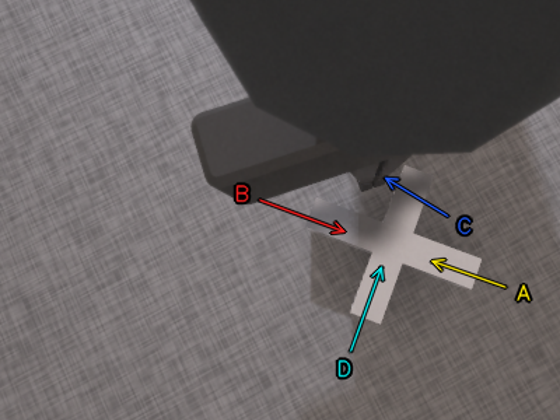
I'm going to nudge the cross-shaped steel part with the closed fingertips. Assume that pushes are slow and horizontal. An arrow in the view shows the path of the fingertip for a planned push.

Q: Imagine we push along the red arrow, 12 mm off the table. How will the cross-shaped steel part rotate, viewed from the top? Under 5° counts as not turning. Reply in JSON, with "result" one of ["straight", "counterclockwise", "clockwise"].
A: {"result": "straight"}

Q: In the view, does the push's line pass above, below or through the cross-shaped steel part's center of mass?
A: Through it

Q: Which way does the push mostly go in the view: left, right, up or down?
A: right

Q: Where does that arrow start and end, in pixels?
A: From (259, 200) to (344, 231)
